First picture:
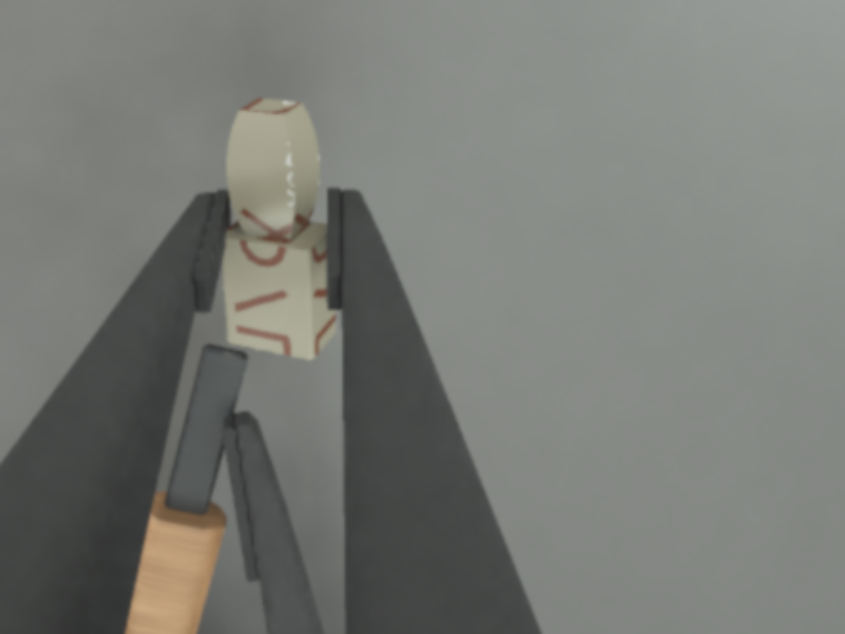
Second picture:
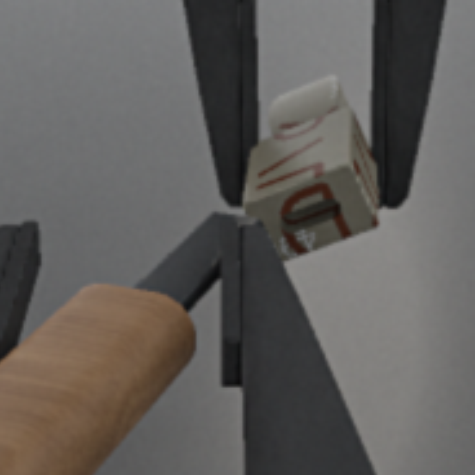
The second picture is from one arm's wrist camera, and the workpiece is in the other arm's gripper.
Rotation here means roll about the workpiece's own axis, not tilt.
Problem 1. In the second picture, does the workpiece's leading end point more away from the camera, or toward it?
Toward
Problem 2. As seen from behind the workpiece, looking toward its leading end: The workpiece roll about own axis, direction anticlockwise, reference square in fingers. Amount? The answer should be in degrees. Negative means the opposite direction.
-23
